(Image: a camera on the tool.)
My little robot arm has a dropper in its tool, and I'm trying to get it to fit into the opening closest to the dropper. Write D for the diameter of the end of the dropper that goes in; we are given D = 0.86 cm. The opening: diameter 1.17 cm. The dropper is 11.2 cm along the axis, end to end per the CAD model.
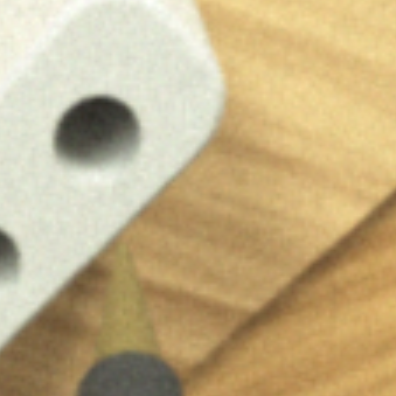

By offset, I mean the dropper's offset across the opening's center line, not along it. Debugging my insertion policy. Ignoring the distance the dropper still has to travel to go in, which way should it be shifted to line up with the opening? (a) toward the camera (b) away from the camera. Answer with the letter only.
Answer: a

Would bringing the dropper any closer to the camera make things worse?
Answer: No

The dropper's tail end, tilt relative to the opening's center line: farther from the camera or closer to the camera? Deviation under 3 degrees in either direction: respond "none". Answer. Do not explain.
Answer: none

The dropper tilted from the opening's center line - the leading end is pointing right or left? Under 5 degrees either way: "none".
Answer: none

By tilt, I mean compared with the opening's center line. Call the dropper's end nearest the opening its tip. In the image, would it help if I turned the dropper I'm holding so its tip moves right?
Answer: No

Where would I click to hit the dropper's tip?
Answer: (122, 250)

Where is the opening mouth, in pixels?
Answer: (97, 140)

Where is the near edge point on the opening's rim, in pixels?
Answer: (90, 95)

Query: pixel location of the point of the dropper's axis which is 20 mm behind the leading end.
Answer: (126, 328)

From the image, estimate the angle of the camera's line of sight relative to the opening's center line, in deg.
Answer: 21

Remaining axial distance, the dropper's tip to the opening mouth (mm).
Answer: 23.2 mm

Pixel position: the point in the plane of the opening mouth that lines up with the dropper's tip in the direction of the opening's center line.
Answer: (110, 174)

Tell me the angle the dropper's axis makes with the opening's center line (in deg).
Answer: 3
